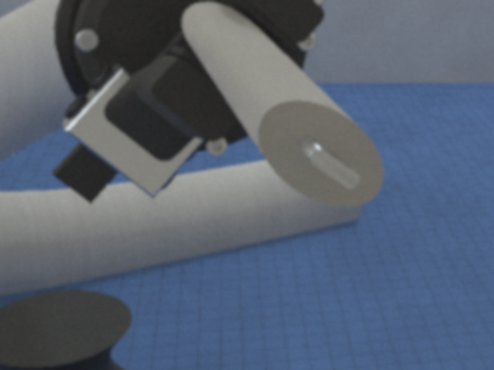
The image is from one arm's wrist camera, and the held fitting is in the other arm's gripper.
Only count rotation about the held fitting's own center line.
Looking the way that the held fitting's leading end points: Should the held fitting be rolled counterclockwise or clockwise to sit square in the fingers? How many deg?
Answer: Counterclockwise, 5 degrees
